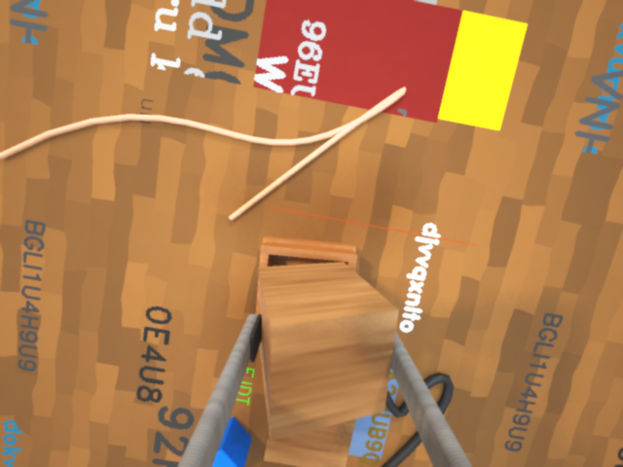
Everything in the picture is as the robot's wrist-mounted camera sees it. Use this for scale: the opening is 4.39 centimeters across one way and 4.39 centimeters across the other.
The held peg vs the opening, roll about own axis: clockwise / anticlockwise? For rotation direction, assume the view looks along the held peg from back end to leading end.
anticlockwise
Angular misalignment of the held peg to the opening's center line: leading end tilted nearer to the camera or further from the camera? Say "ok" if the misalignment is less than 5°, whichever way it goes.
nearer
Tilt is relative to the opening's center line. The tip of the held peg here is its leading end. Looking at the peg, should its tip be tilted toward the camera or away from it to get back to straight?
away
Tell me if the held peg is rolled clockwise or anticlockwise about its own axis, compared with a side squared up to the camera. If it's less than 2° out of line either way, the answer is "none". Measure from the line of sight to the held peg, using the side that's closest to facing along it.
clockwise
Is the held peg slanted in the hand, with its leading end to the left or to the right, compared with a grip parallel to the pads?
left
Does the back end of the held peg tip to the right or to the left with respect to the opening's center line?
right
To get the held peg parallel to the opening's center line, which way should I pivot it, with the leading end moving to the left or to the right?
right
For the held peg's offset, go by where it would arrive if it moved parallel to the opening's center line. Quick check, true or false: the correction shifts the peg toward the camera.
False
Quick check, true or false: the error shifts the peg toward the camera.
True
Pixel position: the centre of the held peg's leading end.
[301, 303]
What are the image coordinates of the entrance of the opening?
[304, 296]
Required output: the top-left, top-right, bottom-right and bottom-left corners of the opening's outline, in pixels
[268, 254], [348, 261], [339, 337], [262, 330]
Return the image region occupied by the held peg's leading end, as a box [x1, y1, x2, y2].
[258, 261, 343, 346]
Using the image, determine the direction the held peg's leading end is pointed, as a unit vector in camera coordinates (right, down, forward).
[-0.28, -0.24, 0.93]
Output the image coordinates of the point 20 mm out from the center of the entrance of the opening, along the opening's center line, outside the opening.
[303, 312]
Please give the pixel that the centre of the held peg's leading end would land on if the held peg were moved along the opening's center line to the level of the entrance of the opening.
[302, 293]
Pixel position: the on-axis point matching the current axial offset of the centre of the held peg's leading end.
[303, 307]
